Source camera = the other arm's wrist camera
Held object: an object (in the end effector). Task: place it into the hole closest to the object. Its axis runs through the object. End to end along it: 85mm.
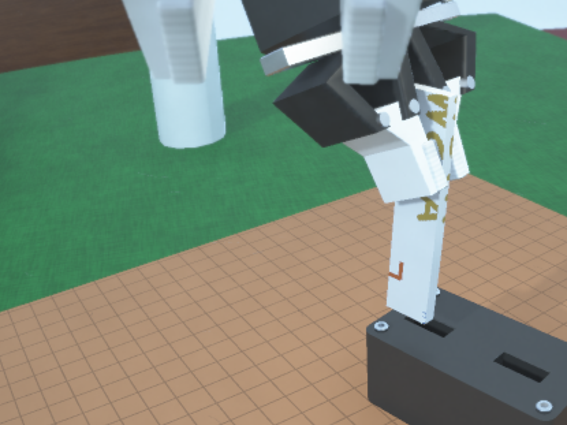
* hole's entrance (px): x=428, y=323
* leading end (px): x=409, y=312
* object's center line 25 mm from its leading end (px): x=415, y=253
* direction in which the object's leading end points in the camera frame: [-0.02, 0.91, 0.41]
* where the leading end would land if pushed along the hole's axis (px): x=409, y=335
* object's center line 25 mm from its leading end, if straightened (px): x=409, y=254

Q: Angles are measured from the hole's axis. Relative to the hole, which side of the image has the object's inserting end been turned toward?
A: Left

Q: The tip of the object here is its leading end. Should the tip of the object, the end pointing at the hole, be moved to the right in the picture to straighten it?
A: Yes

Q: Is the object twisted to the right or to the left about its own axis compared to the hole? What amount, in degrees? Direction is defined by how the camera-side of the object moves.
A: 3° right

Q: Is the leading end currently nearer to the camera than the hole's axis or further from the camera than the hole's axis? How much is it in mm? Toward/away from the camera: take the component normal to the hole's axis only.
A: 8.1 mm nearer

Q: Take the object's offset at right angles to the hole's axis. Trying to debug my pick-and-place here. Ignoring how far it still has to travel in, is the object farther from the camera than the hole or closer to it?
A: Closer

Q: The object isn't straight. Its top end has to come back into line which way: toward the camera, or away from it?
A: toward

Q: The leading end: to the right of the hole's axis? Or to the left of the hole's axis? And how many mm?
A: 7.5 mm left

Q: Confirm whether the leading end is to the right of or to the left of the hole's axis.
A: left
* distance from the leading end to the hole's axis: 11.0 mm
